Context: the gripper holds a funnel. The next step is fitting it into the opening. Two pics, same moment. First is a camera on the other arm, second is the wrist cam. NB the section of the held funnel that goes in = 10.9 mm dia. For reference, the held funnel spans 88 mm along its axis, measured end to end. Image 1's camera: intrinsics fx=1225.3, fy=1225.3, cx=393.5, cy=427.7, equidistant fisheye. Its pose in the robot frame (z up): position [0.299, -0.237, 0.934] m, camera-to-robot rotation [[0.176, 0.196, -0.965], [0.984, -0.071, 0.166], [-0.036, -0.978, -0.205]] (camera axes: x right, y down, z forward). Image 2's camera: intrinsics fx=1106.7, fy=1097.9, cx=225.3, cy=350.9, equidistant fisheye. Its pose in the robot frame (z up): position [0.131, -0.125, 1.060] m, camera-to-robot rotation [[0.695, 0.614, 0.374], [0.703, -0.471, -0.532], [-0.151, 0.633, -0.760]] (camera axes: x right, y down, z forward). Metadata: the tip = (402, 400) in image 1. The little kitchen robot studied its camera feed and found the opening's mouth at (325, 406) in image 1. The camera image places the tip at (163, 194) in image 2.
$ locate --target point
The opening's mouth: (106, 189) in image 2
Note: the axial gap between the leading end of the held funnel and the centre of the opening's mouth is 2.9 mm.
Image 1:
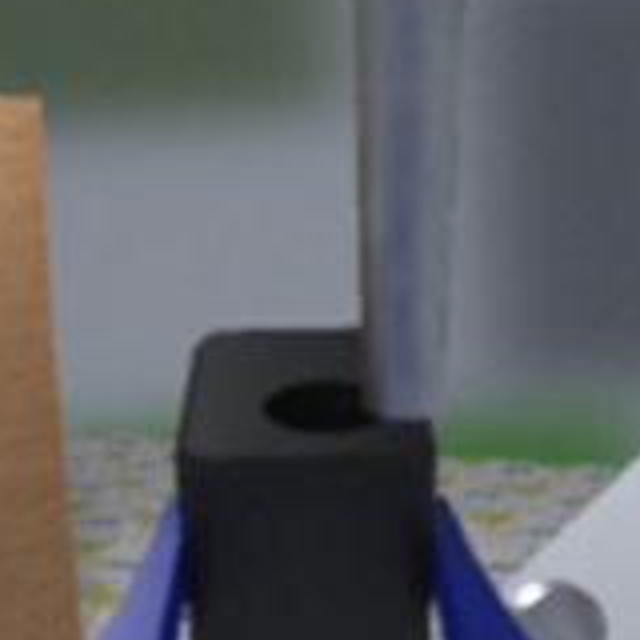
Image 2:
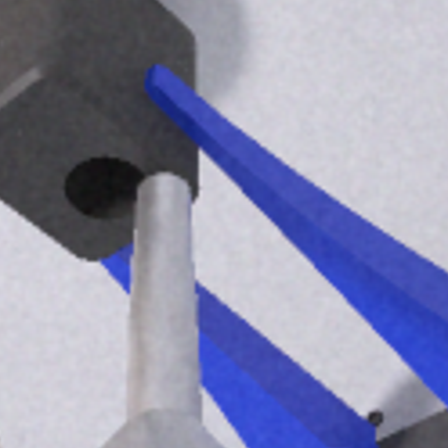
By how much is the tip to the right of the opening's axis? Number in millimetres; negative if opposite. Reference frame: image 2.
+9.4

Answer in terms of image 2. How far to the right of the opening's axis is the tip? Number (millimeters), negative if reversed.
+9.4

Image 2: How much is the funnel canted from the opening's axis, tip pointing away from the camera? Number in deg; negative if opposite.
0

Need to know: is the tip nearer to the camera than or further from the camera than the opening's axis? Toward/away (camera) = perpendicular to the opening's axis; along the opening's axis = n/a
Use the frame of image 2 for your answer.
Nearer
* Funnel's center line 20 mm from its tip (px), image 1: (405, 218)
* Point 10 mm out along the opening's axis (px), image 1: (324, 321)
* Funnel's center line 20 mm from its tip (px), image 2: (163, 283)
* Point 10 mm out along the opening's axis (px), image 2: (103, 230)
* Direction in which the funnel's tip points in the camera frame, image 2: [-0.03, -0.77, 0.64]
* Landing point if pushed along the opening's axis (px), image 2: (163, 182)
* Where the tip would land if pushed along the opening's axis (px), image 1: (402, 425)
